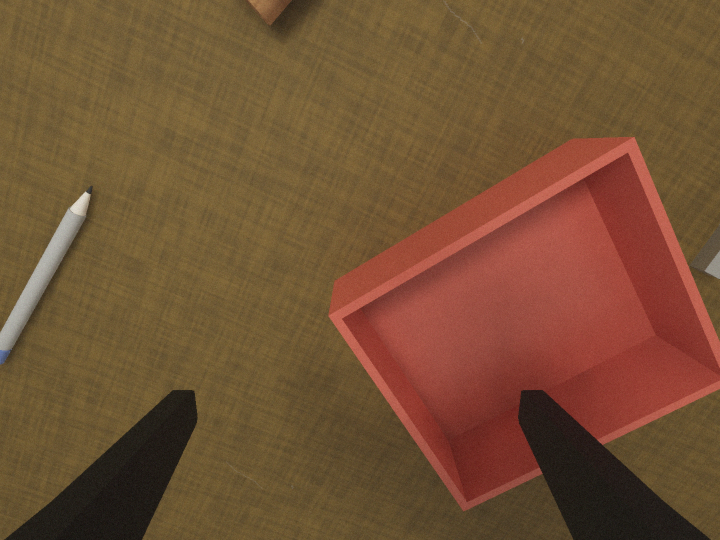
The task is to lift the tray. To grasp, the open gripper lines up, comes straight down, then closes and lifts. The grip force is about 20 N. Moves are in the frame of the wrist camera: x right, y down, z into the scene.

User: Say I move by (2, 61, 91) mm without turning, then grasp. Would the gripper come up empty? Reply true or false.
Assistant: true

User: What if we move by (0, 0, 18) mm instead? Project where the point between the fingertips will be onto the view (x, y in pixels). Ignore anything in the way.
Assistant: (358, 388)

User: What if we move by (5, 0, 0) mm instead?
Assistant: (375, 404)

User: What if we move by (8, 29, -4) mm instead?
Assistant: (385, 505)

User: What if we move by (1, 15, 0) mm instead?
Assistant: (360, 452)

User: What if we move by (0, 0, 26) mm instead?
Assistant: (358, 381)

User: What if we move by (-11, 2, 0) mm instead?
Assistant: (321, 411)

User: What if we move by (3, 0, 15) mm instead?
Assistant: (366, 390)

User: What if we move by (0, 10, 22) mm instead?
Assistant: (358, 412)
